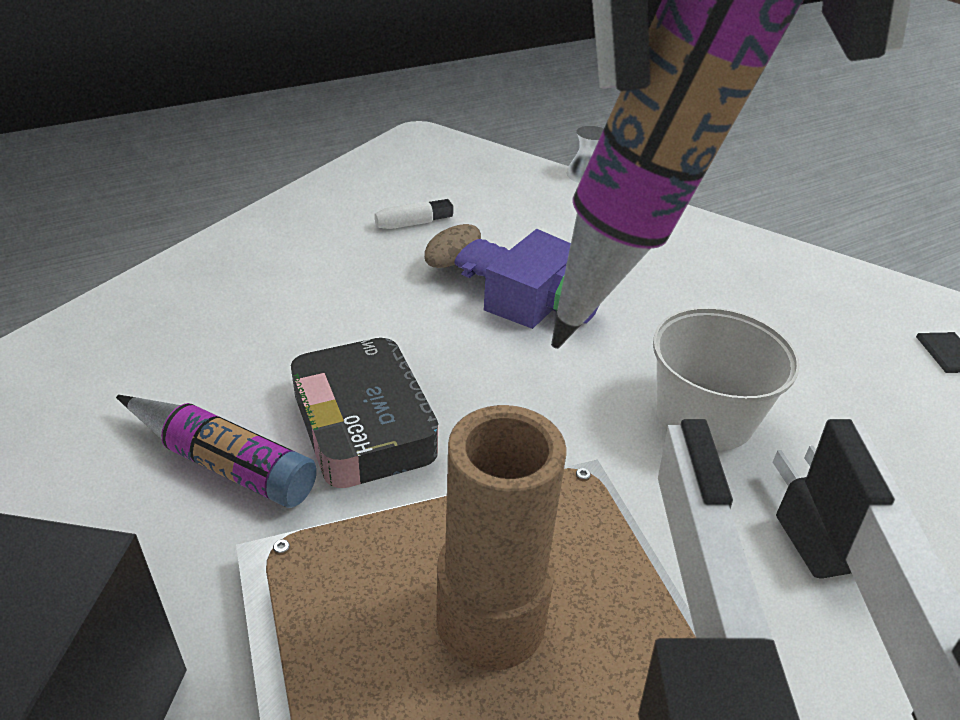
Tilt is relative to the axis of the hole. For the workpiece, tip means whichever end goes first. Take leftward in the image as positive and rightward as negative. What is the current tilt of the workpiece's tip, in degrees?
15°
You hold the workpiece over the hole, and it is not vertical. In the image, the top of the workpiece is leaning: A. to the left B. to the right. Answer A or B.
B
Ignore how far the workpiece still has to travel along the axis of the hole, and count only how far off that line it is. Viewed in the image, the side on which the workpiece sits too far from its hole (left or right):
Right
